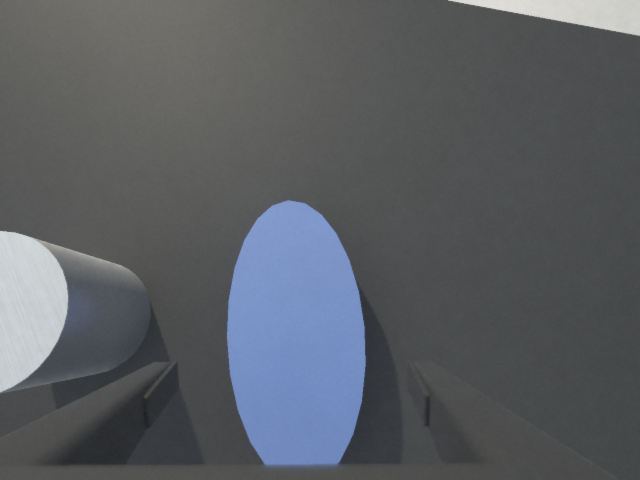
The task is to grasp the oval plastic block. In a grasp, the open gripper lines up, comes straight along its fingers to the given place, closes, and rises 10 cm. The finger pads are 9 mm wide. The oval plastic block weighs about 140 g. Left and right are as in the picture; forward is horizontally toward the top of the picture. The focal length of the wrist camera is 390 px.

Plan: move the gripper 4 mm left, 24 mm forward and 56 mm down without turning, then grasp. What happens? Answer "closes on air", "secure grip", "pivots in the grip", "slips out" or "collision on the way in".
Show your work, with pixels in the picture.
Open fingertips: (216, 309) and (371, 308)
Their height above the table: 19 mm
Way in: clear.
The fingers overlap it by 6 mm from their tips.
Width at the pads: 63 mm
Once gripped, the pads press on it head-on.
Weight: about 140 g
Center of mass: (297, 331)
The pads can hold that.
Answer: secure grip

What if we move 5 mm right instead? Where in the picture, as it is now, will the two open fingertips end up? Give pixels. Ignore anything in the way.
(194, 374) and (422, 373)

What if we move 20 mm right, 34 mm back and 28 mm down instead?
(250, 459) and (448, 458)

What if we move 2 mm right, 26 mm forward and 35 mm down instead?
(216, 302) and (390, 301)
